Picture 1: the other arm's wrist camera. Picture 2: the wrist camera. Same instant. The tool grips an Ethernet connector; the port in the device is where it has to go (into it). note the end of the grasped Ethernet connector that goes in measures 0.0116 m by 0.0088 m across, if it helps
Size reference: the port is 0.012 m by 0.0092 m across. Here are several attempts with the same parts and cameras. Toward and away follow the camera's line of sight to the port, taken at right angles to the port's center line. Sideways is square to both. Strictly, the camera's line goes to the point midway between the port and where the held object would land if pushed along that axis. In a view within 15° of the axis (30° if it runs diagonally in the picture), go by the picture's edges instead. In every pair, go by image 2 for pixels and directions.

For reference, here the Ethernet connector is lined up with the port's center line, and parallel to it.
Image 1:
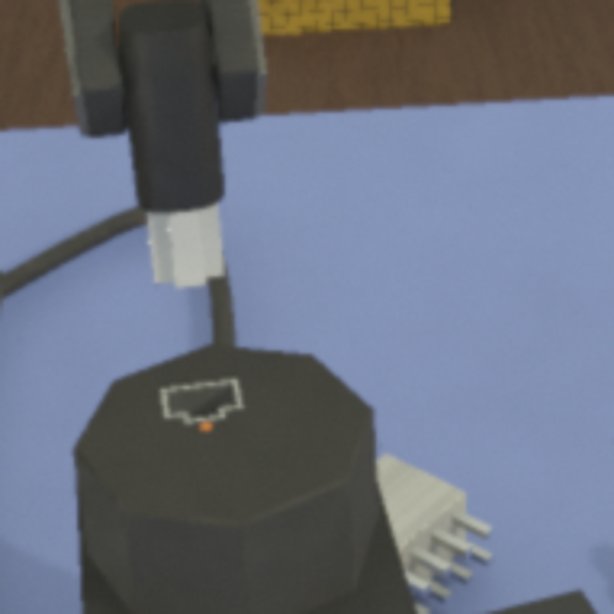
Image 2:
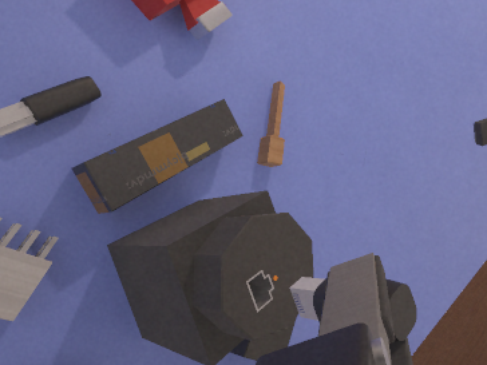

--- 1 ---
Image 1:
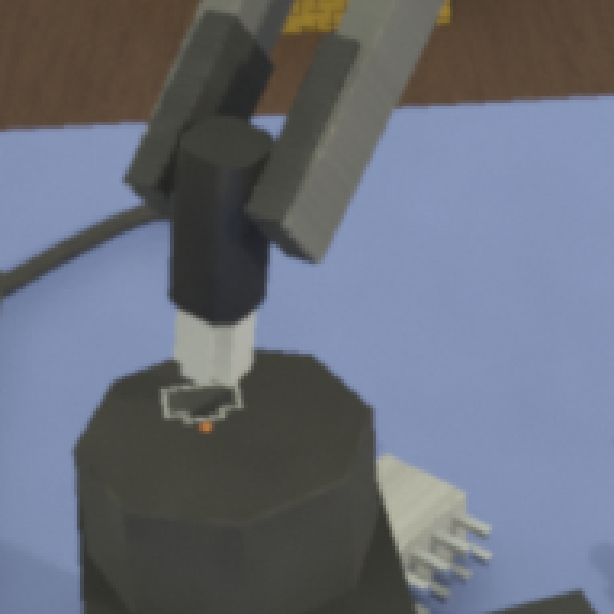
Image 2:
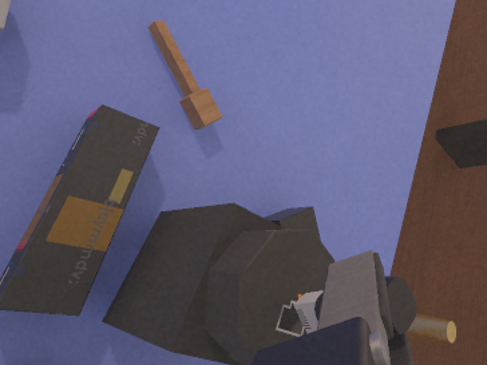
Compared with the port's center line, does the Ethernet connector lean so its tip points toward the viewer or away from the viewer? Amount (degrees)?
away, 6°
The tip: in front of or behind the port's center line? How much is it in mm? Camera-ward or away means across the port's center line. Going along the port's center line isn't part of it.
in front, 2.1 mm
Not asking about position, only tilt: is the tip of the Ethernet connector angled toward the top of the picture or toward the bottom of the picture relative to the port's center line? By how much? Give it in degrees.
down, 8°
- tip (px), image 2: [306, 313]

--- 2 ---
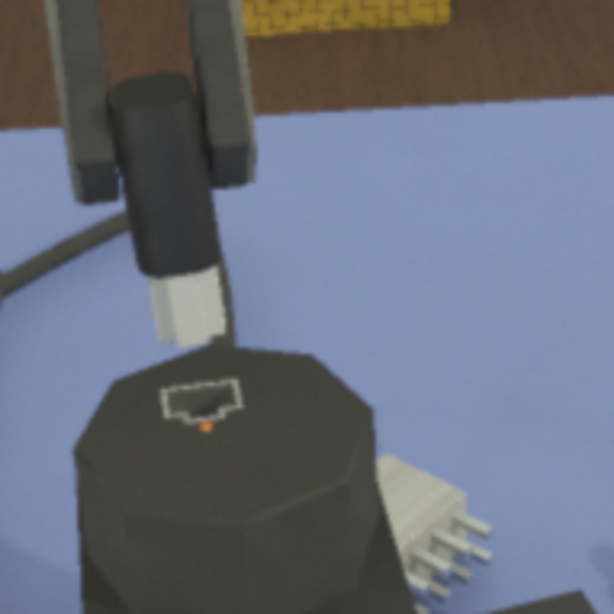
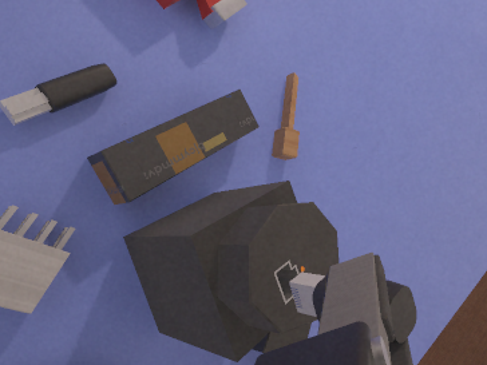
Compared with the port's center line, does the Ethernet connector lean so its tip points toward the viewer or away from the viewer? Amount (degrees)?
toward, 2°
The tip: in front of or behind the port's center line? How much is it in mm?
in front, 3.2 mm
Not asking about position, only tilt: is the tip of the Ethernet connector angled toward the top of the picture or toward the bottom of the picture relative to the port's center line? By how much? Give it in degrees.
up, 3°
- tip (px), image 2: [299, 291]

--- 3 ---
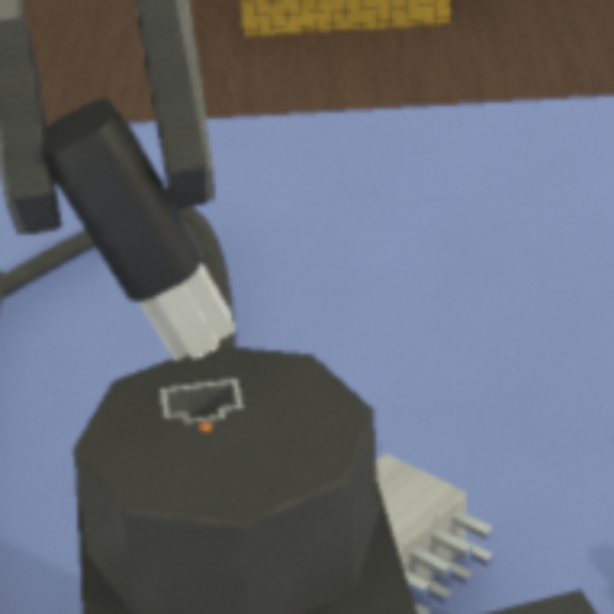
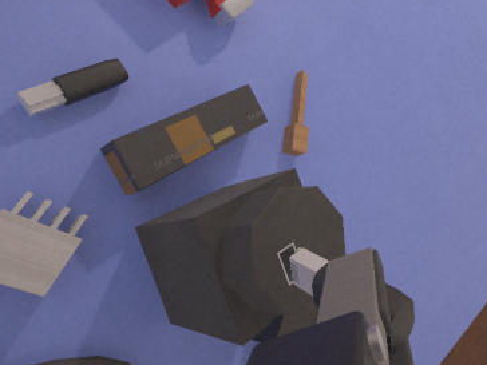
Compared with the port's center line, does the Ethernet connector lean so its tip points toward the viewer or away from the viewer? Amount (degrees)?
toward, 10°
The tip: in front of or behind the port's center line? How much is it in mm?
in front, 4.2 mm
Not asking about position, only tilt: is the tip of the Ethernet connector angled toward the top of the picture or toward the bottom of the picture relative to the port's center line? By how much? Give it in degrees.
up, 19°
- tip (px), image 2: [297, 265]
